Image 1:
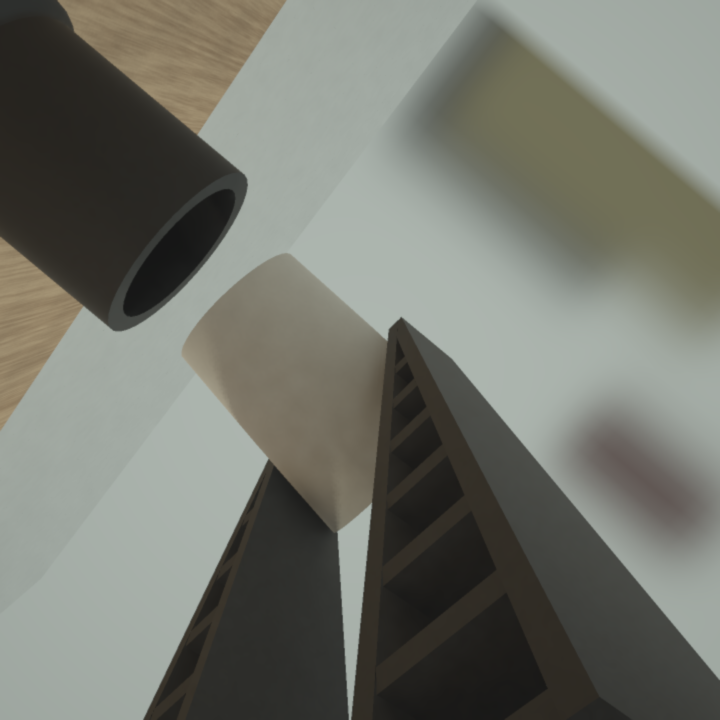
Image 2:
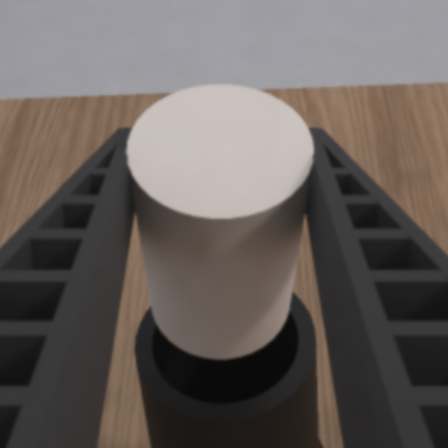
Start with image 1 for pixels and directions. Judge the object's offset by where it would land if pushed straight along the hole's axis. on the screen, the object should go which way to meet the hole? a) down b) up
b
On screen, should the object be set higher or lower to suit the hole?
higher
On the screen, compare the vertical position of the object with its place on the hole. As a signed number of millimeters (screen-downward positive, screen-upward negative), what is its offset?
+0.7 mm
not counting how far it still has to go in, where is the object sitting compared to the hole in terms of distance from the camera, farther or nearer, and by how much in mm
nearer, 1.7 mm
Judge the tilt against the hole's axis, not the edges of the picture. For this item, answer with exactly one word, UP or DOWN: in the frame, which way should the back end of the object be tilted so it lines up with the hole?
UP
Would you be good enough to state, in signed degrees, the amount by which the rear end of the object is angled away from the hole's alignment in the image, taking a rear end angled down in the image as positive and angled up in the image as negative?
+5.8°
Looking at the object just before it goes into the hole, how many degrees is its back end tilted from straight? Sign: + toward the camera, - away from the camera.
+4.1°
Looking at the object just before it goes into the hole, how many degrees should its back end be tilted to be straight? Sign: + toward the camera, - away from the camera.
-4.1°
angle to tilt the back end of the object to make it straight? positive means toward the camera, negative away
-4.1°
